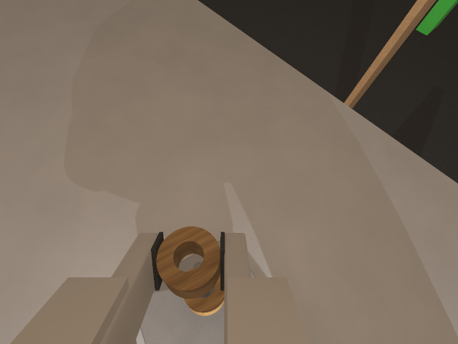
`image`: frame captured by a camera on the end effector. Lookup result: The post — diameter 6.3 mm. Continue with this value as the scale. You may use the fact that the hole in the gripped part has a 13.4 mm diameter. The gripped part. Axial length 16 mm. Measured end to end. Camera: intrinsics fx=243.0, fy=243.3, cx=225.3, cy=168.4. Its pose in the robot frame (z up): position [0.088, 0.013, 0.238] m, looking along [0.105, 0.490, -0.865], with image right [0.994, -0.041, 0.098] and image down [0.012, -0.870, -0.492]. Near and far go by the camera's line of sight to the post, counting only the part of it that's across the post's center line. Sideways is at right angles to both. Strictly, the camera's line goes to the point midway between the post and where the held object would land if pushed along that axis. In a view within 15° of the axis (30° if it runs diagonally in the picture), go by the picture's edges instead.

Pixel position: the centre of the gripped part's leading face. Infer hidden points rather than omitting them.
[192, 267]

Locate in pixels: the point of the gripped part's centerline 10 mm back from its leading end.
[190, 260]

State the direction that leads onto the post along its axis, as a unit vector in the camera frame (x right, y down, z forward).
[0.00, 0.63, 0.78]

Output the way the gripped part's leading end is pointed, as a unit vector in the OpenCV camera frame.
[0.00, 0.63, 0.77]

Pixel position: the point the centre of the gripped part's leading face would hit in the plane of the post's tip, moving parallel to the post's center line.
[193, 270]

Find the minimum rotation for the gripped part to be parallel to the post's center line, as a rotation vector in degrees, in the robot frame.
[0, 0, 0]

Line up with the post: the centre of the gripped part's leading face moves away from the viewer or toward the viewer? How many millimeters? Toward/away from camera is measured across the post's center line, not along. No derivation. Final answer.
0 mm

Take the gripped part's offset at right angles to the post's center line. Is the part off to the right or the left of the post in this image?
The left

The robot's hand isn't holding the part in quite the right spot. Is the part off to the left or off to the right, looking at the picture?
It's off to the left.

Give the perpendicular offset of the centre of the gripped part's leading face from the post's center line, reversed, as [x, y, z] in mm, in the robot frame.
[2.8, 1.4, 0.0]

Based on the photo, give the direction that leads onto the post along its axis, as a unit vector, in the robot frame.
[0.09, -0.17, -0.98]
